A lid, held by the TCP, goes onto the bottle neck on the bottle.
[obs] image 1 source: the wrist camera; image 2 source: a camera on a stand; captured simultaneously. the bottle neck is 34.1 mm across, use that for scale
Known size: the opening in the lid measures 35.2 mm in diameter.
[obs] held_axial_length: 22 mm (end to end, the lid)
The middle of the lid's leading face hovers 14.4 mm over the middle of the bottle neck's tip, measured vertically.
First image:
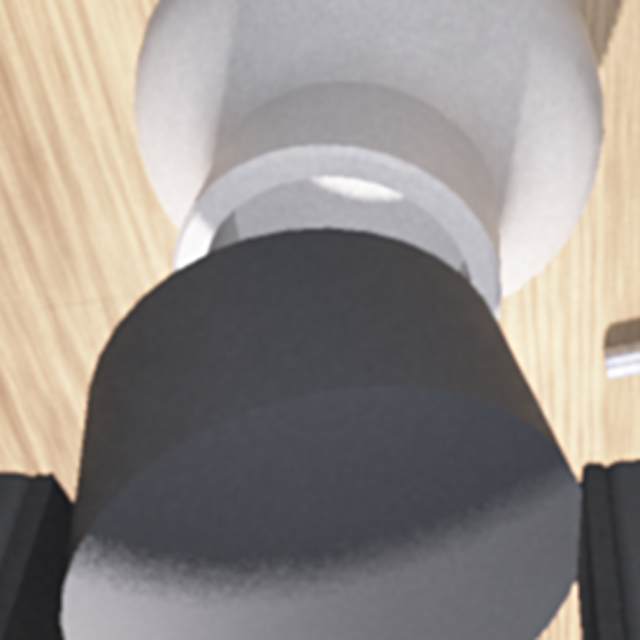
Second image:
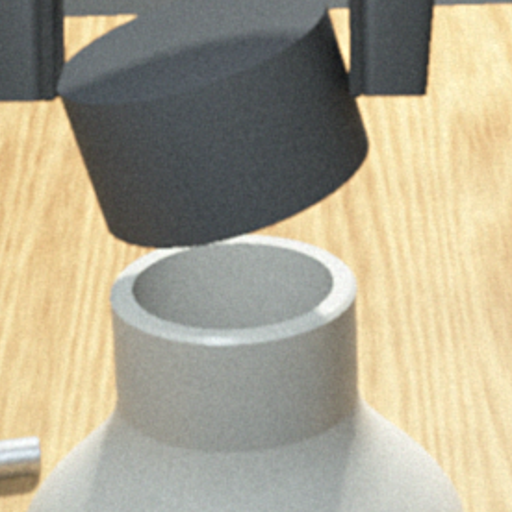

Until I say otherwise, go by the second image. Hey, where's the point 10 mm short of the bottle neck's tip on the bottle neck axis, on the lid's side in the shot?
[230, 218]
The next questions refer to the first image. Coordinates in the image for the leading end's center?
[310, 407]
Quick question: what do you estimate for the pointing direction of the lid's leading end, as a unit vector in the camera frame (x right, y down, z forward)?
[-0.28, -0.52, 0.81]
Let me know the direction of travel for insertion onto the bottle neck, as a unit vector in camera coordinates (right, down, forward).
[-0.02, -0.55, 0.84]
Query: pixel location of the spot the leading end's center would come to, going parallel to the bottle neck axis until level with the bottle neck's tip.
[330, 316]
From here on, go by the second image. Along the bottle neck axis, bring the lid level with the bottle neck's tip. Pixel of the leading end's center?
[241, 277]
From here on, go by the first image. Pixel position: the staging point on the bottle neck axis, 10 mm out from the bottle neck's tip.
[325, 357]
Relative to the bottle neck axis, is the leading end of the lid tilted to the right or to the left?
Left
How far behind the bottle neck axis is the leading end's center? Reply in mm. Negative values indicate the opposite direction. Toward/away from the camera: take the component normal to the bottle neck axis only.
2.5
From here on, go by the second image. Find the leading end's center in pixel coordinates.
[237, 182]
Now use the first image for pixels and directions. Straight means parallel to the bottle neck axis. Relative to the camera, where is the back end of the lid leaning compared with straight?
Toward the camera
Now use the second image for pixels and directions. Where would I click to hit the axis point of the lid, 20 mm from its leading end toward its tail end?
[193, 51]
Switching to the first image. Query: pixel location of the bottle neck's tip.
[338, 297]
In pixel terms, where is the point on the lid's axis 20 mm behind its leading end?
[342, 575]
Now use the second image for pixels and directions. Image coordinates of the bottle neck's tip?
[233, 284]
